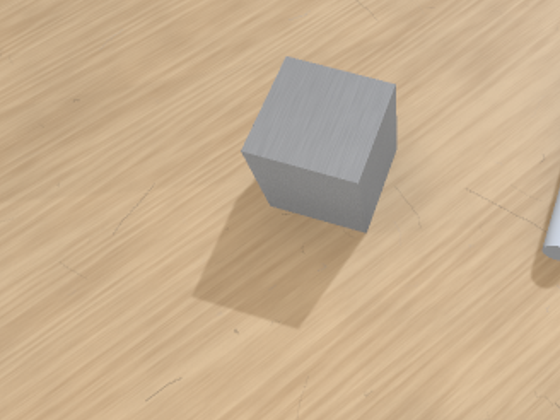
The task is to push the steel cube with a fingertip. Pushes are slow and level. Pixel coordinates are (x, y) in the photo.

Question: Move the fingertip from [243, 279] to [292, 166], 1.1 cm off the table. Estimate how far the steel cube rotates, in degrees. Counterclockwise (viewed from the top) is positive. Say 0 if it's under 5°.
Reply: -35
